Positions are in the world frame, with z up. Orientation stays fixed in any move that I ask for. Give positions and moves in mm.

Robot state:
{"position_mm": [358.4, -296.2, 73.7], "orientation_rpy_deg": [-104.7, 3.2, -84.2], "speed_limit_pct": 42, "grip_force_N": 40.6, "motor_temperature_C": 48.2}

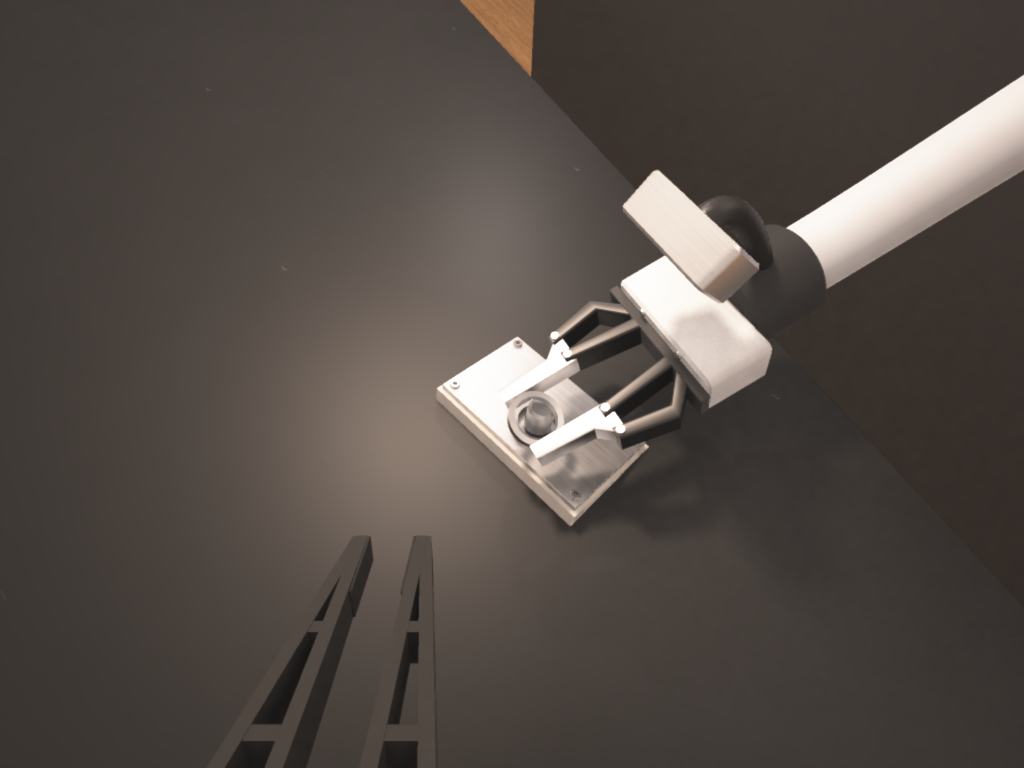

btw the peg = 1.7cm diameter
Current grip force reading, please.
40.6 N
